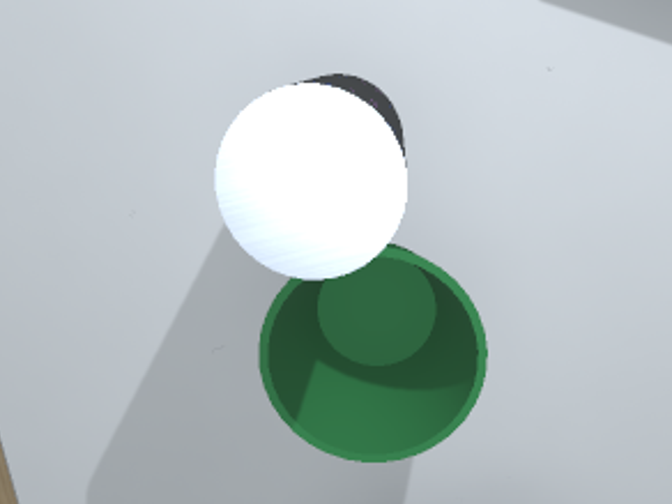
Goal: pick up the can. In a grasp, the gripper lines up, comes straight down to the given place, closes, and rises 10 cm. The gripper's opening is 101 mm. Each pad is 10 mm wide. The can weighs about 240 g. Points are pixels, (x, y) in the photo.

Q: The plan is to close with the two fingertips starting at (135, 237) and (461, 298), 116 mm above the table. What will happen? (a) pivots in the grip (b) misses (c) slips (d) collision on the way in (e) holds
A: c
